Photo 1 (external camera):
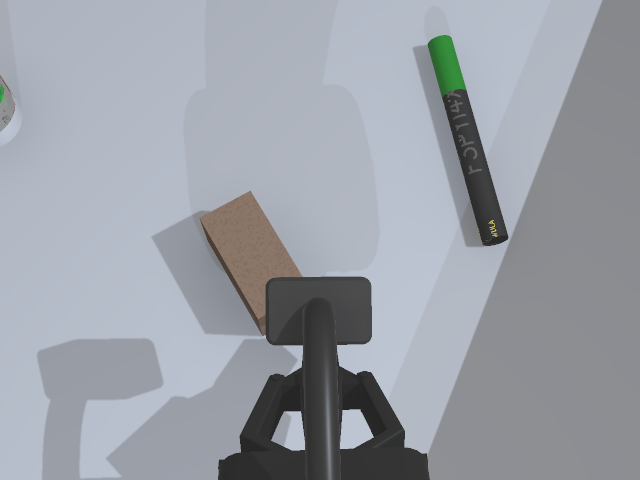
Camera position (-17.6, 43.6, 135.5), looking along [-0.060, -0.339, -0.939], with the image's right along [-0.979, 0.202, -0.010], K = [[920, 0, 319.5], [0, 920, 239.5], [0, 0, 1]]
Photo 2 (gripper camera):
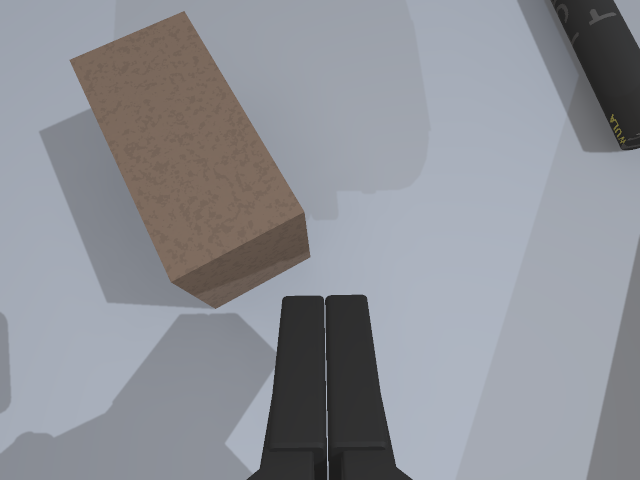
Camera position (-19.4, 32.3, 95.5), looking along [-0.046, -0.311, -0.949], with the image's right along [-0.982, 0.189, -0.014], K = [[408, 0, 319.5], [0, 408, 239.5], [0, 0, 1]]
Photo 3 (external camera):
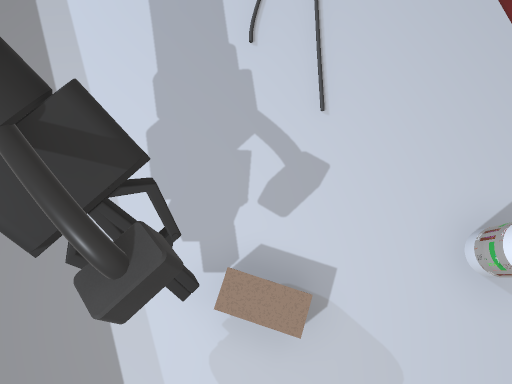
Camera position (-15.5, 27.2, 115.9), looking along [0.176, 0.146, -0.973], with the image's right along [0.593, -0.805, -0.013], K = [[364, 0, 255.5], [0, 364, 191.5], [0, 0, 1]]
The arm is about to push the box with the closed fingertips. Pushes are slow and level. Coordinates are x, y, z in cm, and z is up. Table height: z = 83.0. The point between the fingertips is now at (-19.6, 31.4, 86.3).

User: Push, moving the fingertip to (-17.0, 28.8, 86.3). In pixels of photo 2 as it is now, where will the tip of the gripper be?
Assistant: (197, 240)

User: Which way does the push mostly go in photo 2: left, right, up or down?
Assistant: left

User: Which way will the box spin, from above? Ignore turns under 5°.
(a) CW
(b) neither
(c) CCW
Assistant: a

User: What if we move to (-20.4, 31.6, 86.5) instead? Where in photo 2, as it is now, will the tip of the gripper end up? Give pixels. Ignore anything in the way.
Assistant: (365, 331)

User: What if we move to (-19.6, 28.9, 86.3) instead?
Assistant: (305, 227)
